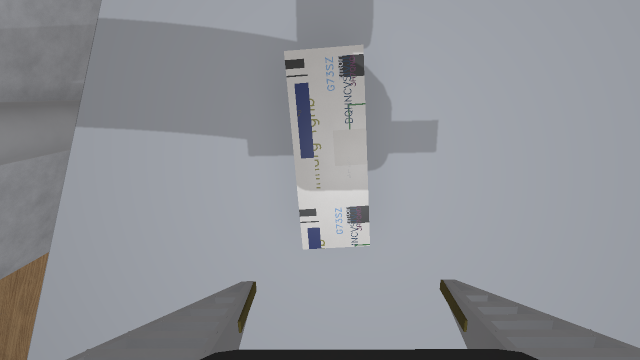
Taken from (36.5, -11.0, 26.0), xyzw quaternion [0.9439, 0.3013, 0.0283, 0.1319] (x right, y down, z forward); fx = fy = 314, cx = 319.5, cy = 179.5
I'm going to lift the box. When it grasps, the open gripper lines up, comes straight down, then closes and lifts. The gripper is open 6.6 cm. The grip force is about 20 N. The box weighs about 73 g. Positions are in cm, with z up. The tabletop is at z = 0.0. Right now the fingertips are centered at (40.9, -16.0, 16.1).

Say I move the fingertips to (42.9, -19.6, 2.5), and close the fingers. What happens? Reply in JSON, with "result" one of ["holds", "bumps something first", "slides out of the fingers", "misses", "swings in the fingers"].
{"result": "holds"}
